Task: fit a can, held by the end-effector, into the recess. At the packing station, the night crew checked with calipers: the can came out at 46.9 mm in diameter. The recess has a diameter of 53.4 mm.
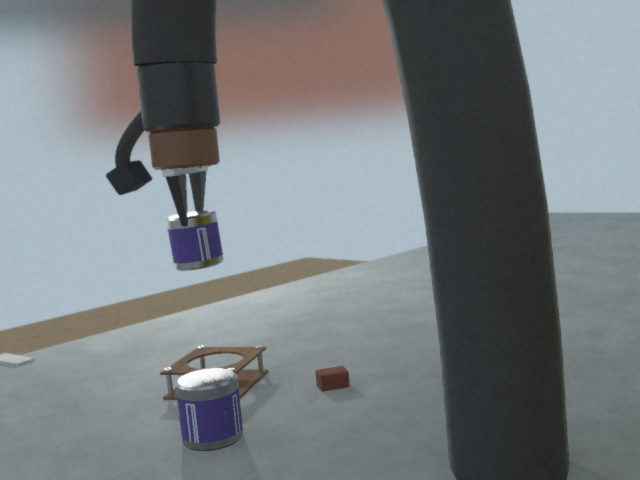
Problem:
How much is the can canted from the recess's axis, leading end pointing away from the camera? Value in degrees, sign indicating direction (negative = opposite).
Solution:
0

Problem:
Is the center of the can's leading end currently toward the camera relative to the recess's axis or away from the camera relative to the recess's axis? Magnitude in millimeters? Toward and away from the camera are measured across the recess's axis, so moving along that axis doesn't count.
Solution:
Can't tell exactly from this view: somewhere between 13 mm away and 28 mm away. I'd look again from closer, or from another side.

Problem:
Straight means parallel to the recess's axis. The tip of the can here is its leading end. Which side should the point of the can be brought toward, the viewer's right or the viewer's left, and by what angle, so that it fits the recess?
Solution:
The viewer's left, 3°

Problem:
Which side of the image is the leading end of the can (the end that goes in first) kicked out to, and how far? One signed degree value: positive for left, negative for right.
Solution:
-3°

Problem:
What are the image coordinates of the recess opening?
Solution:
[215, 359]

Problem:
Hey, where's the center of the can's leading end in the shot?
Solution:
[199, 265]

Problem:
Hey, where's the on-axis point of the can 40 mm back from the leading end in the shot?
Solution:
[192, 224]

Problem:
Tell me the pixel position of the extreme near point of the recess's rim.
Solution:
[216, 367]

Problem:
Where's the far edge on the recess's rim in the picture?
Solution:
[214, 352]

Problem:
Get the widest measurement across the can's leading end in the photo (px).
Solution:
46 px

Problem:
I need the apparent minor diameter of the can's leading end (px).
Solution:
7 px

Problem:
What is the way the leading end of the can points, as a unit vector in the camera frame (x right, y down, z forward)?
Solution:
[0.14, 0.98, 0.14]

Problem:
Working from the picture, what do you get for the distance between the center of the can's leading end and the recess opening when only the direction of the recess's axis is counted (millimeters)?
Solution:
89 mm

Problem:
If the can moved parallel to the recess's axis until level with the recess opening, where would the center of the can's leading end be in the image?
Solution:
[209, 355]

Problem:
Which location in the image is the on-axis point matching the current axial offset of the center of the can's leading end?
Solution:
[205, 267]

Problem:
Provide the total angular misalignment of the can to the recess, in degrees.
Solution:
3°
